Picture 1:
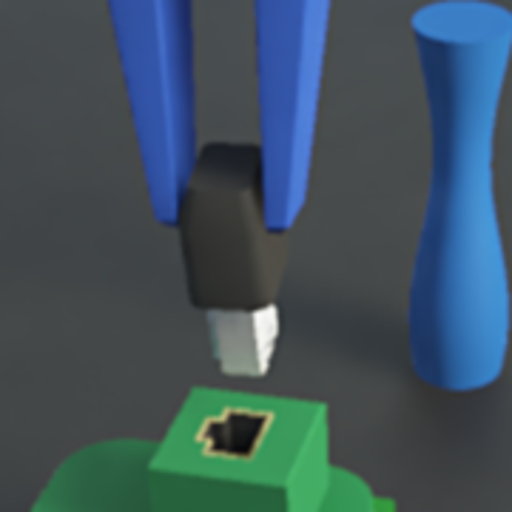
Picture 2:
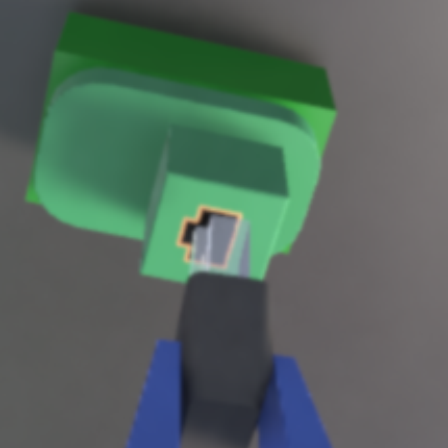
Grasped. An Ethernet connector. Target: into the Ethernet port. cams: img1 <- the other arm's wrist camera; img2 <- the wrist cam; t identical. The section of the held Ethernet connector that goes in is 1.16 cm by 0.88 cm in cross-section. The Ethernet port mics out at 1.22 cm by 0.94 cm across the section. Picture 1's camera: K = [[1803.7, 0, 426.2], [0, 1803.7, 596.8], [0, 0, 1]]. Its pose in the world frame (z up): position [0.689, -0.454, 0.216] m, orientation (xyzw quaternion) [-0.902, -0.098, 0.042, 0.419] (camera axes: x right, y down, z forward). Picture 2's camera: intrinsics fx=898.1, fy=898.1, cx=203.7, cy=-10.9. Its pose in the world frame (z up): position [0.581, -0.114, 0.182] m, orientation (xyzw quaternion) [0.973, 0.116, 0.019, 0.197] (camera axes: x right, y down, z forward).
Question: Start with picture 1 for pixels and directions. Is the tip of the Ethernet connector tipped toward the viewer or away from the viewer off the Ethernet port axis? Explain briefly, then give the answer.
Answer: Tip at (250, 352)
30 mm back along its center line: (230, 199)
If it were straight, that would be at (238, 186)
The difference has a component of 11.1 px toward the viewer
At about 3.09 px/mm, that's 11.1 / 3.09 = 3.6 mm
Its back end leans asin(3.6 / 30) = 7° that way, so its tip points away from the viewer
Answer: away

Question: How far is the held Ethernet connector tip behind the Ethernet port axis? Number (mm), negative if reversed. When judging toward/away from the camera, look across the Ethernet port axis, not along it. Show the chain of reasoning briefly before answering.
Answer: Picture 1: tip at (250, 352), Ethernet port at (238, 433)
Picture 2: tip at (225, 240), Ethernet port at (212, 237)
Let g be the gap along the axis, d the offset away from picture 1's camera, and s the offset to the right in picture 1
s ≈ 2.9 mm
In picture 1 it looks 13.2 mm out along the axis: 0.82 g + 0.57 d = 13.2
In picture 2 it looks 0.5 mm out along the axis: 0.62 g - 0.78 d - 0.07 s = 0.5
Solving: g = 10.8 mm, d = 7.7 mm
Answer: 7.7

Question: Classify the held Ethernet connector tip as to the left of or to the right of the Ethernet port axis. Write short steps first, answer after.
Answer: Tip at (250, 352), Ethernet port at (238, 433)
Gap along the axis ≈ 10.8 mm
Pushed straight in, it lands at (253, 406)
Its miss has a component of 17.3 px to the right
Scale that way ≈ 6.02 px/mm
Offset = 17.3 / 6.02 = 2.9 mm
Answer: right

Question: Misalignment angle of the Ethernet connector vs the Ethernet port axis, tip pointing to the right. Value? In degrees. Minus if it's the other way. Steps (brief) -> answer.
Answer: Tip at (250, 352)
30 mm back along its center line: (230, 199)
If it were straight, that would be at (238, 186)
The difference has a component of 9.8 px to the left
At about 6.55 px/mm, that's 9.8 / 6.55 = 1.5 mm
Its back end leans asin(1.5 / 30) = 3° that way, so its tip points to the right
Answer: 3
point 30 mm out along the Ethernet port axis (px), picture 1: (226, 274)
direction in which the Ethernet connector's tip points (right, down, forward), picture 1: [0.03, 0.68, 0.74]
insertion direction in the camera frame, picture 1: [-0.01, 0.76, 0.65]
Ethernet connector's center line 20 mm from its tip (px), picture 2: (221, 336)
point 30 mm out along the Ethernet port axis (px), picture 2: (212, 359)
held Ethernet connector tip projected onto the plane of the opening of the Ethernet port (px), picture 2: (224, 203)

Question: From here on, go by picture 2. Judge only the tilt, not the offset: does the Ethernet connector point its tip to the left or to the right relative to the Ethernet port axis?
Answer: right

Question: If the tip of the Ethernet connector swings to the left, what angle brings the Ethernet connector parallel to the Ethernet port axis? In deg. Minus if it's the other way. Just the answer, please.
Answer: 2
